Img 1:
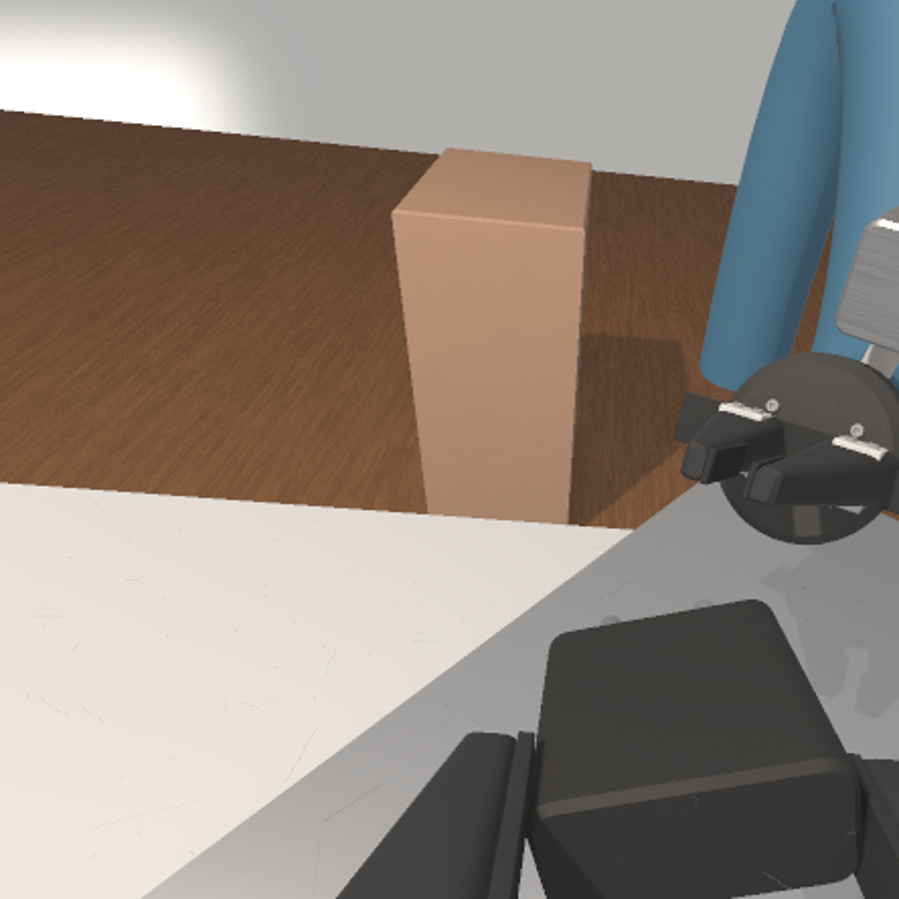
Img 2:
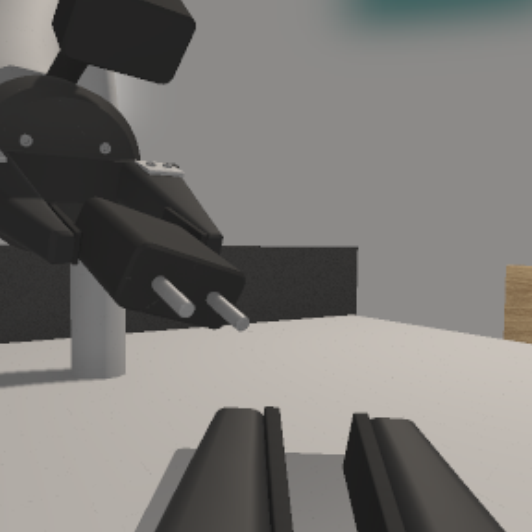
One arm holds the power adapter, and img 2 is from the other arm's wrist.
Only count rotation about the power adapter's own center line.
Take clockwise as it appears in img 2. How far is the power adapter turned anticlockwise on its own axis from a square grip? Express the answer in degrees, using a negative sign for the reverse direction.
-16
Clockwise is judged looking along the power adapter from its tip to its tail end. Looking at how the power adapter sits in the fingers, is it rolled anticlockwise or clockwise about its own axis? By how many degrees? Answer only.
clockwise, 16°
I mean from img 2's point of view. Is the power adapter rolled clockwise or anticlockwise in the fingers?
clockwise
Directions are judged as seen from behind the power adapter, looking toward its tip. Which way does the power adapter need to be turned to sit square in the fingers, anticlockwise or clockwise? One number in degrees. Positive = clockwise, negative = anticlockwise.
16
